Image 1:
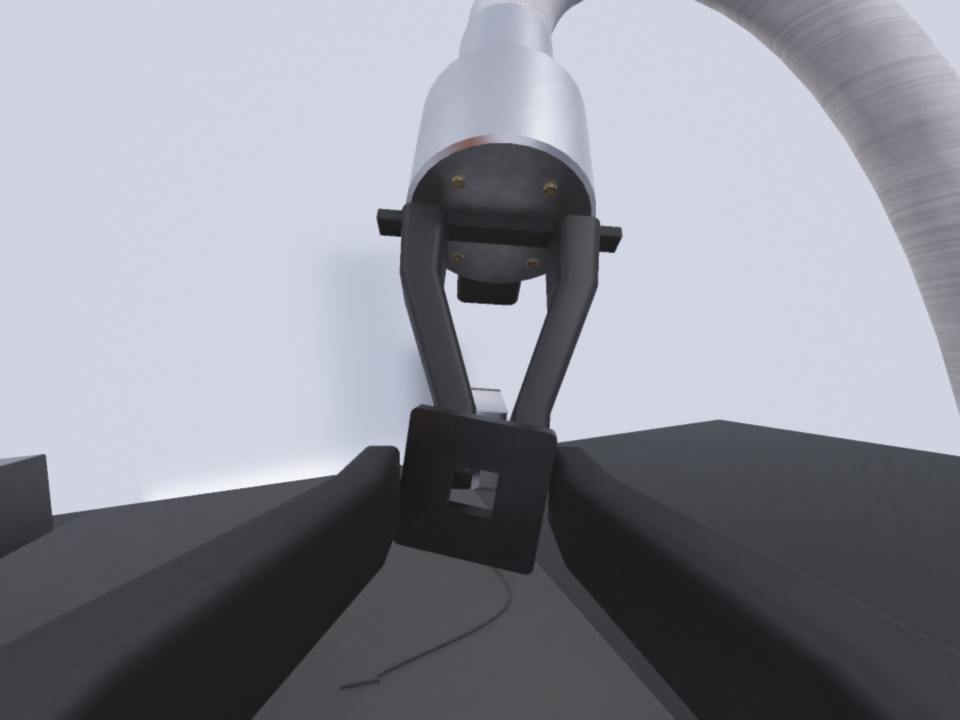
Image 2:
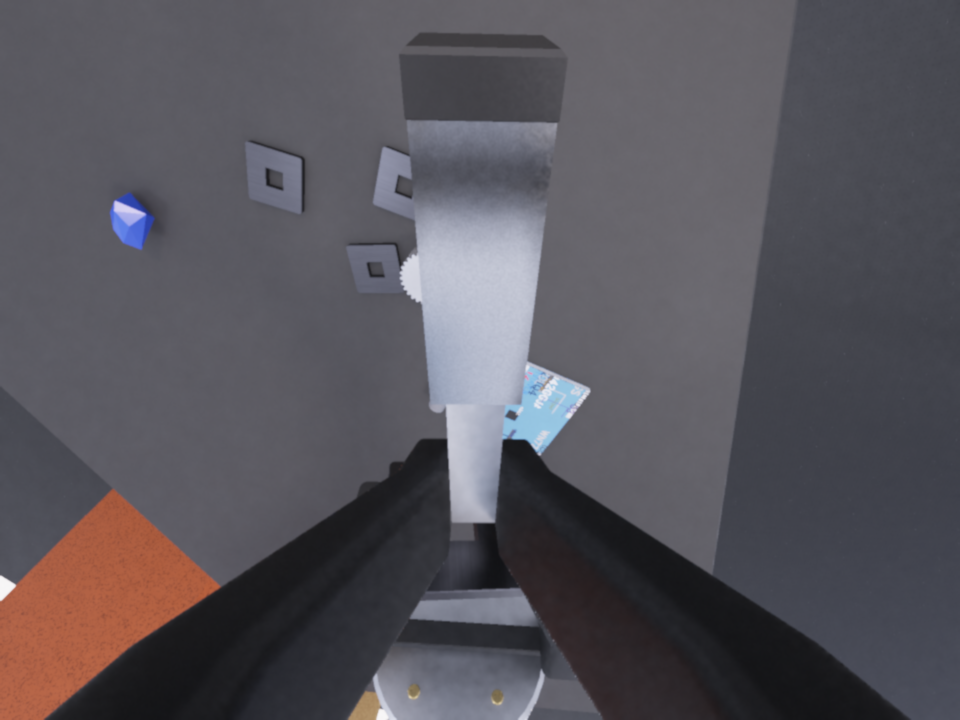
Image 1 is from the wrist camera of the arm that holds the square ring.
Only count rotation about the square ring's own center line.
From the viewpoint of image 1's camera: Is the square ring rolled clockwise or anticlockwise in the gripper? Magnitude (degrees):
clockwise, 9°

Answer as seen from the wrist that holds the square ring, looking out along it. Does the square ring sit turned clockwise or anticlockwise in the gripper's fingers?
clockwise

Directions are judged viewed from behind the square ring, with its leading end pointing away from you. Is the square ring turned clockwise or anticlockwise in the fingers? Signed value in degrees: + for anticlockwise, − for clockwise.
-9

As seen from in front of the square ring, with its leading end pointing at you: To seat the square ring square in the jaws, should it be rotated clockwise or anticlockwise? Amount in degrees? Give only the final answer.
clockwise, 9°

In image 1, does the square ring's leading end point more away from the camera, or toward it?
away
